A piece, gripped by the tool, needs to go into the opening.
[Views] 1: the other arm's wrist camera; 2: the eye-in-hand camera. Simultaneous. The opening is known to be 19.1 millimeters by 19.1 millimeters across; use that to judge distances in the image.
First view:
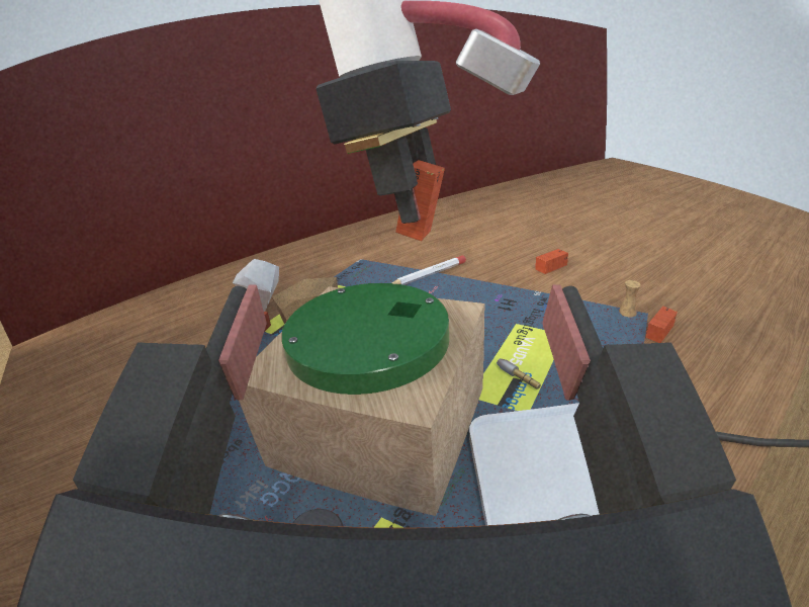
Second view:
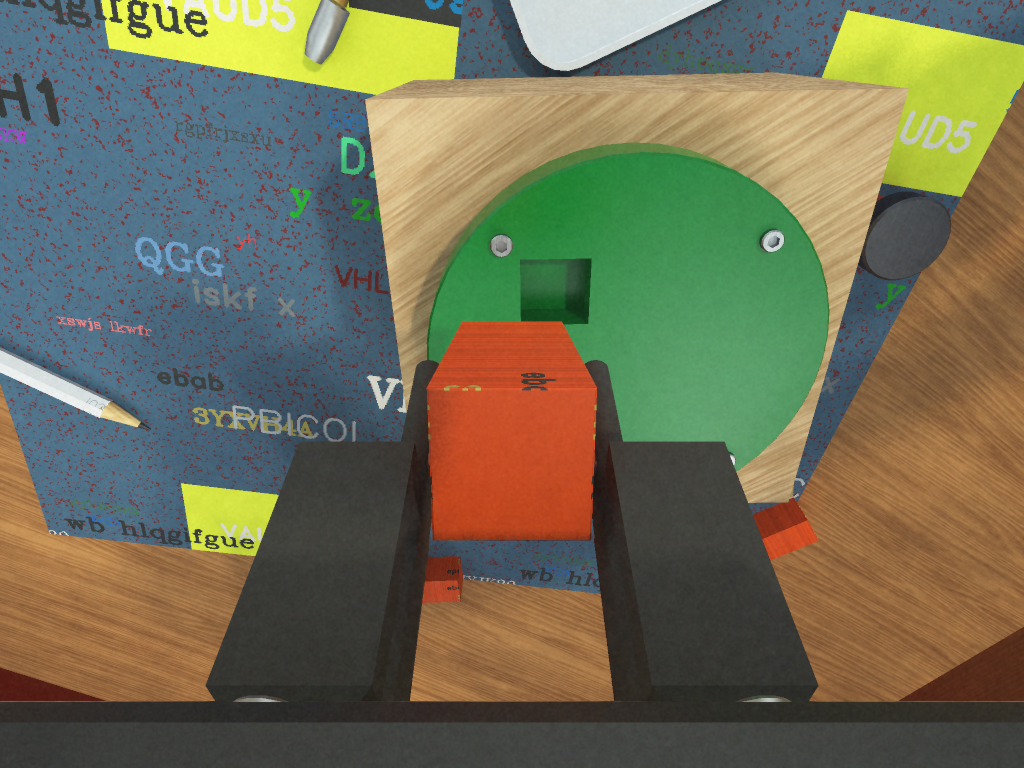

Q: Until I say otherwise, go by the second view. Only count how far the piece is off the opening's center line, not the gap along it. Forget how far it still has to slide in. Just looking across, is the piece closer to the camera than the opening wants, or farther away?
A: closer
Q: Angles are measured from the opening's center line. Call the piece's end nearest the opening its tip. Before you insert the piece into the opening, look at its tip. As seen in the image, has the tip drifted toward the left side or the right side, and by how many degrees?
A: The left side, 2 degrees
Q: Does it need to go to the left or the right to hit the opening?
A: right
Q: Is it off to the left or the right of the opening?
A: left
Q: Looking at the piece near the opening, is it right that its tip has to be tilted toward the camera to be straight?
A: Yes
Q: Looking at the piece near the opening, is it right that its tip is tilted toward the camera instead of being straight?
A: No
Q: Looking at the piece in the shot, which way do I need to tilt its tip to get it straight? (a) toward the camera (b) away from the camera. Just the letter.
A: a
